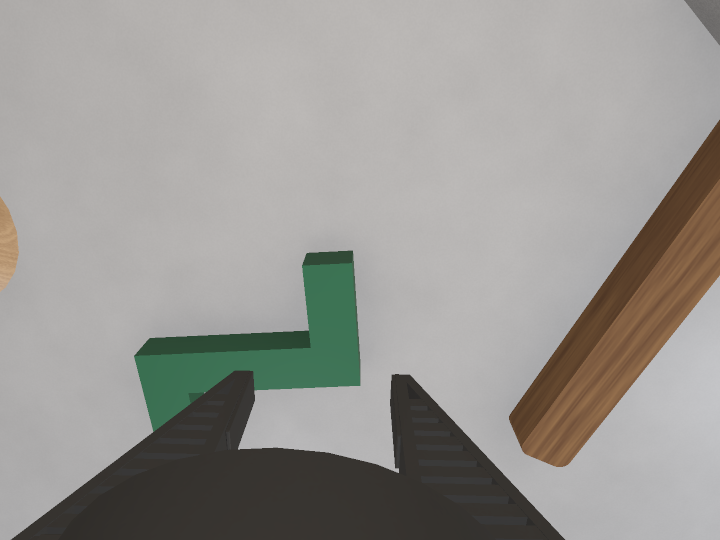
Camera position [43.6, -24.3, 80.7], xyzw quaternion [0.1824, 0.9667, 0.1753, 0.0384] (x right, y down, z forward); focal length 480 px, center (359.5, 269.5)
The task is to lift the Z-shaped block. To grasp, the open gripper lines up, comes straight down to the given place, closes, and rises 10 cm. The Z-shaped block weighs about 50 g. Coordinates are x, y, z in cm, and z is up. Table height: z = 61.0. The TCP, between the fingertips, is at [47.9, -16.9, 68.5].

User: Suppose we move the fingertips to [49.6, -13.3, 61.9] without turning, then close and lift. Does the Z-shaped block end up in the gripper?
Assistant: No

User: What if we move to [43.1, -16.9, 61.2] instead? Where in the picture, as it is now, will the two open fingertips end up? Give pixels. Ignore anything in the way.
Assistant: [390, 253] and [486, 256]

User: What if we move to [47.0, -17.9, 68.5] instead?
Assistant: [266, 349] and [407, 352]

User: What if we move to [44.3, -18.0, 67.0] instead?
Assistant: [351, 297] and [483, 300]

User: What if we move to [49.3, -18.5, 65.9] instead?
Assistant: [213, 318] and [333, 320]

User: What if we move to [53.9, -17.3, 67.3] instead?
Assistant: [94, 411] and [215, 414]

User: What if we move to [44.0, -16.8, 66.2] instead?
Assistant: [375, 312] and [498, 315]

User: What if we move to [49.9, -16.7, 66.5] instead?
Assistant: [217, 375] and [335, 378]

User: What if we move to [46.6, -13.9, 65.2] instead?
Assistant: [336, 388] and [444, 391]
